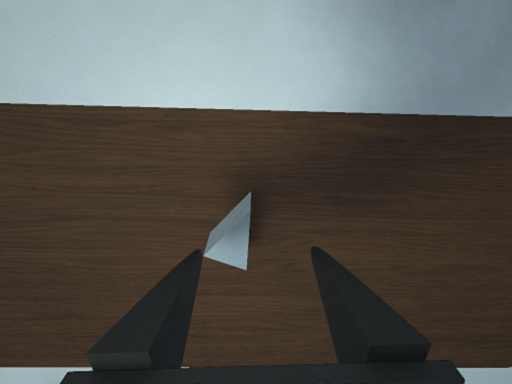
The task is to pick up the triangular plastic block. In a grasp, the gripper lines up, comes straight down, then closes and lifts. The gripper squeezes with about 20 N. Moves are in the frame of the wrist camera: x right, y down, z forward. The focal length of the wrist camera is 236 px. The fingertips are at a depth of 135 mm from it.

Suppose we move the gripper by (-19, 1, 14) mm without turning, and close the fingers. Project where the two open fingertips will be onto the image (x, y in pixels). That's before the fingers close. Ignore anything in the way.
(177, 249) and (276, 246)

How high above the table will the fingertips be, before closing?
34 mm

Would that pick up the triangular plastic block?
No.

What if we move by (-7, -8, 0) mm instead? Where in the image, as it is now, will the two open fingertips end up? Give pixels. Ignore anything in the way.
(189, 240) and (298, 237)
